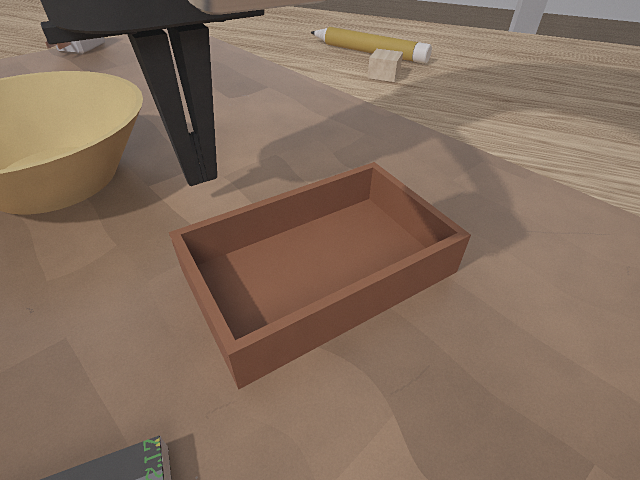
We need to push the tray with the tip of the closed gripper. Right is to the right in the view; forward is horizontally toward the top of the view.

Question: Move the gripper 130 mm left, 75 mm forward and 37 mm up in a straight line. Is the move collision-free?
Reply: No.
